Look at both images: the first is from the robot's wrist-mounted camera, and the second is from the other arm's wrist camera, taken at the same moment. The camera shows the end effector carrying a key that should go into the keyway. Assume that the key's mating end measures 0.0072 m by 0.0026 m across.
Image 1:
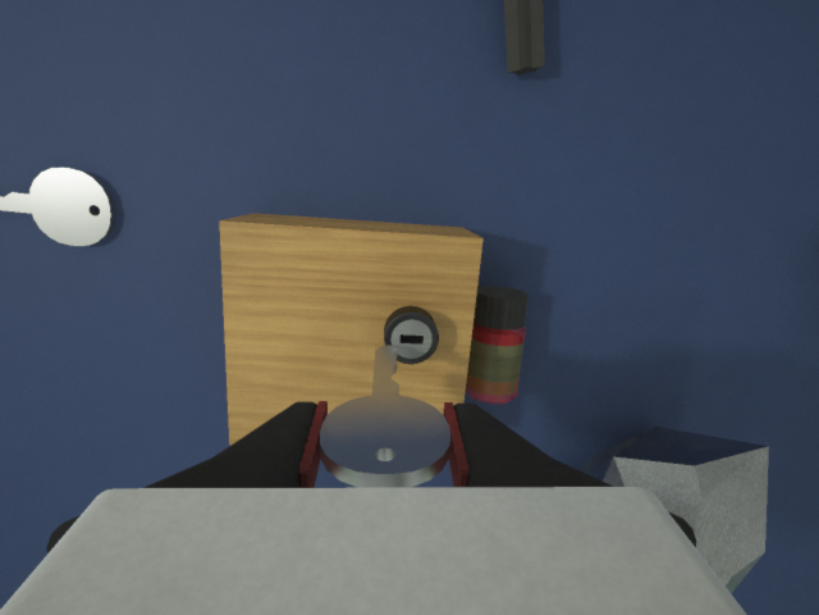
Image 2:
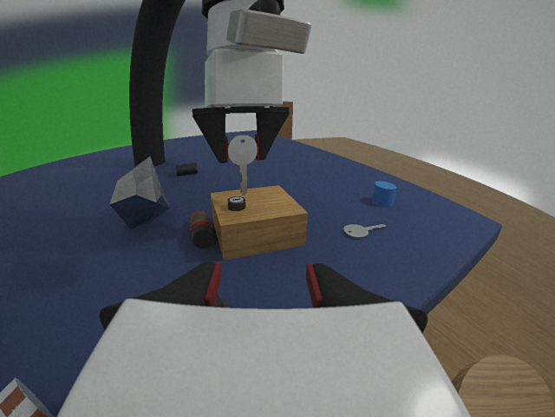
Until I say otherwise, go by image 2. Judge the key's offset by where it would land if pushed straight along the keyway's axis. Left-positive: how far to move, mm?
7.0 mm

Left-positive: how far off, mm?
-7.0 mm

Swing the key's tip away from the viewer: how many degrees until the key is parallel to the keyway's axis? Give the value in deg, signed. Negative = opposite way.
4

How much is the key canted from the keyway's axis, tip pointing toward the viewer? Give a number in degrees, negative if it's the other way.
4

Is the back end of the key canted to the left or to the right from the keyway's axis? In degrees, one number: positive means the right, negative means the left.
0

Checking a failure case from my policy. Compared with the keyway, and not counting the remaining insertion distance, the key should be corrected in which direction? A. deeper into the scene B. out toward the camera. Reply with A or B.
B

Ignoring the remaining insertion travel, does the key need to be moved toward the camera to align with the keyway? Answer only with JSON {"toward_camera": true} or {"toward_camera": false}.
{"toward_camera": true}

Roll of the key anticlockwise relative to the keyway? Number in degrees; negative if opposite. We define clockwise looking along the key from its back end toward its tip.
2
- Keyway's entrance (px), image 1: (411,339)
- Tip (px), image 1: (387,349)
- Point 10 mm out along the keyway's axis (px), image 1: (413,351)
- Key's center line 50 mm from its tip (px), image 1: (385,453)
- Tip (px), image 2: (243,195)
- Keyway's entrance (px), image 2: (236,199)
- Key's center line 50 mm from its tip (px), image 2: (242,143)
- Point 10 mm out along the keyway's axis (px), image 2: (236,189)
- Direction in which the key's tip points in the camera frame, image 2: [-0.01, 0.93, 0.37]
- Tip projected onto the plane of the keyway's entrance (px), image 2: (243,197)
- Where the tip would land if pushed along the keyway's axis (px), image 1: (387,346)

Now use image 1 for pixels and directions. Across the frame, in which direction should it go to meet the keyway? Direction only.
right

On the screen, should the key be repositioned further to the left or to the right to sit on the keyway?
It should be repositioned further to the right.
